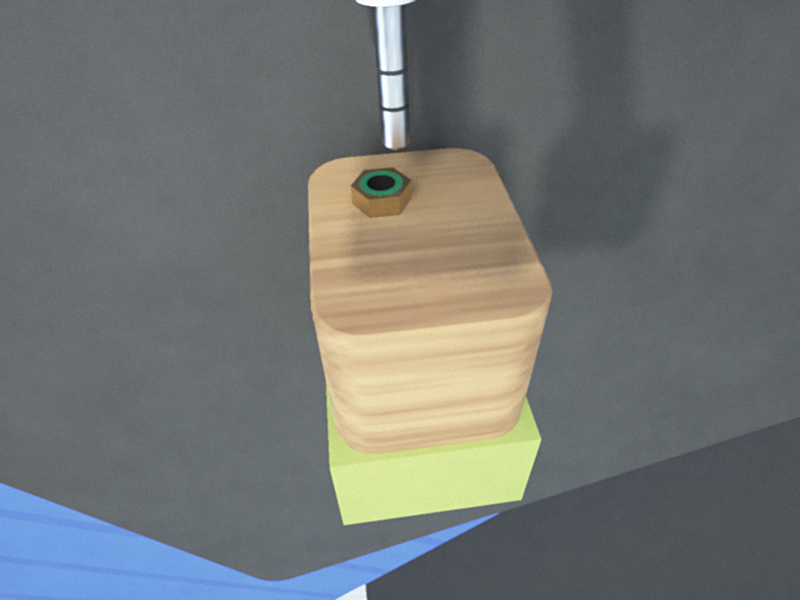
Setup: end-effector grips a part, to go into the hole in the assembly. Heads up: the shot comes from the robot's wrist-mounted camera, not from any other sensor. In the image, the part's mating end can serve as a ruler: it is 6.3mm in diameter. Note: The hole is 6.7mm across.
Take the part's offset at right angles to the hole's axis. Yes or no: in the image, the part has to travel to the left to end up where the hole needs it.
Yes
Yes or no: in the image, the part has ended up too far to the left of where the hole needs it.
No
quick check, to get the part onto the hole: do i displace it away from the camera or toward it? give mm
toward the camera, 4 mm
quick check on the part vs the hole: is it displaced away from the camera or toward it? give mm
away from the camera, 4 mm
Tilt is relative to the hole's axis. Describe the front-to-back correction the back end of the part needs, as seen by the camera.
Leaning toward the camera
